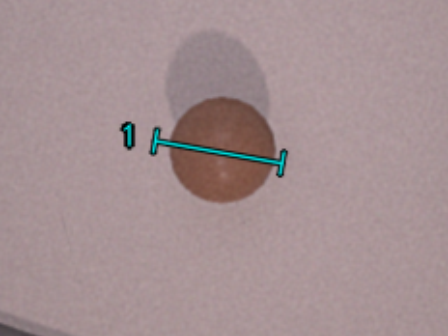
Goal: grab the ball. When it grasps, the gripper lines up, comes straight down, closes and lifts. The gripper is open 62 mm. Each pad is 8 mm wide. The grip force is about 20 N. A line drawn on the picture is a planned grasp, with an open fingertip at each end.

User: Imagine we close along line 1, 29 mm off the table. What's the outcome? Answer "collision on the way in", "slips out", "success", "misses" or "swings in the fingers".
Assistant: success
